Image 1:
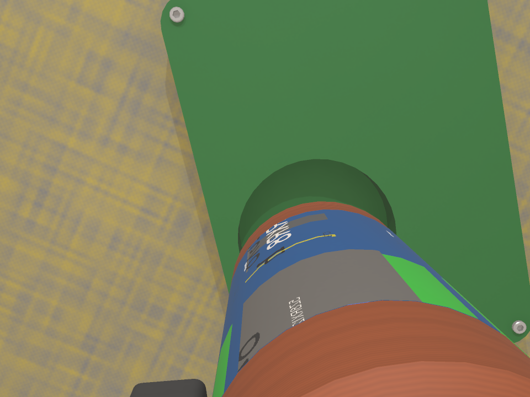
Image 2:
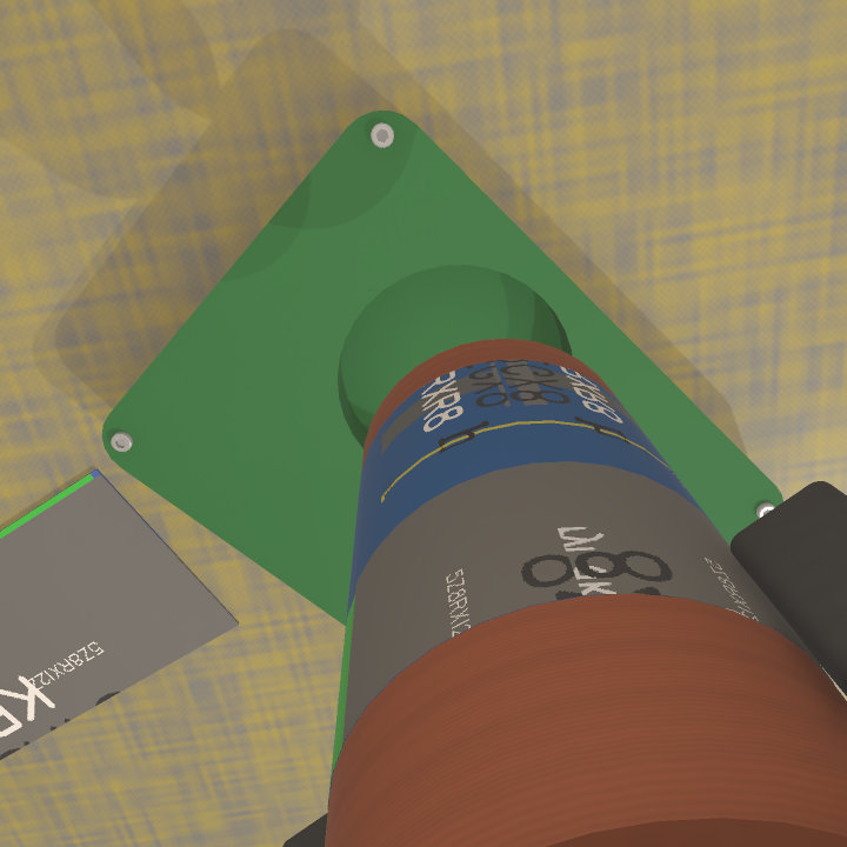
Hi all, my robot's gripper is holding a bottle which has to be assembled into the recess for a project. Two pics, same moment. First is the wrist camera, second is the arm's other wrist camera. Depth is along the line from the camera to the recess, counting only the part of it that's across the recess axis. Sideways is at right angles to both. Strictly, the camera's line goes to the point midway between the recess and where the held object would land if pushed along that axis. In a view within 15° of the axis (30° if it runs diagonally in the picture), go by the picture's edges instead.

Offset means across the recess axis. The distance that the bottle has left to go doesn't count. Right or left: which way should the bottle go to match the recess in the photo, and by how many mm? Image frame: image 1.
Right, 3.7 mm
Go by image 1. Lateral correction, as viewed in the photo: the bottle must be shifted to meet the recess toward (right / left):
Right
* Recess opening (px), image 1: [317, 238]
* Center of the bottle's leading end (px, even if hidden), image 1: [320, 287]
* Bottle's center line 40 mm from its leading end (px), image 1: [352, 378]
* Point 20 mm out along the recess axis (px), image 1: [325, 256]
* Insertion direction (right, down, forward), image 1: [-0.01, -0.17, 0.99]
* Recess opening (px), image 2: [456, 383]
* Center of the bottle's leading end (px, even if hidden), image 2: [495, 462]
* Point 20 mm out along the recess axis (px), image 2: [464, 421]
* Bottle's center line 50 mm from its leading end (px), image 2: [564, 710]
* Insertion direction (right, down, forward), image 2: [-0.04, -0.39, 0.92]
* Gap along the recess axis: 42.2 mm
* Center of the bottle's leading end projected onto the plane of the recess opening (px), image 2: [469, 371]
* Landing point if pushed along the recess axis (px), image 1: [305, 240]
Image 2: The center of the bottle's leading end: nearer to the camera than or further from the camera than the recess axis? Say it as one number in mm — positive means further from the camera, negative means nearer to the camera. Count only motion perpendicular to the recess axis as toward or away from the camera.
-1.9
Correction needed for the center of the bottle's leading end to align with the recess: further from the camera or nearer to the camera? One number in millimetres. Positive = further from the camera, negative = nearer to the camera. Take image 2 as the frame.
1.9
